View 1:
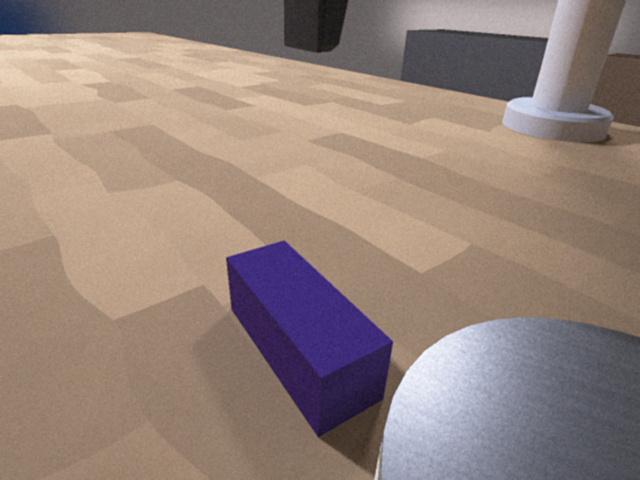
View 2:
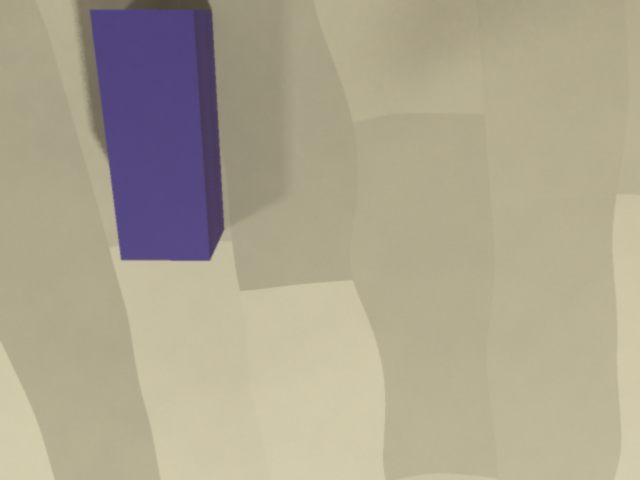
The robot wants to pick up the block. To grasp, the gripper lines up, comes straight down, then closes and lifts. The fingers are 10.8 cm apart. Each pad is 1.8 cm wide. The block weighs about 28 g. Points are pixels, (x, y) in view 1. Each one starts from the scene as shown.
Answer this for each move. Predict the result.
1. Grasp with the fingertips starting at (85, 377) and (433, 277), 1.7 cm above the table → It's held firmly, and lifts cleanly.
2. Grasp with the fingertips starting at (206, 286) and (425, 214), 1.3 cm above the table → It slips out as the fingers close.
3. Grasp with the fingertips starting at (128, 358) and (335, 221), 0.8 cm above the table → It slips out as the fingers close.
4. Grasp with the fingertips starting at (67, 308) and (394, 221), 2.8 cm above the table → The fingers miss it, and close on air.
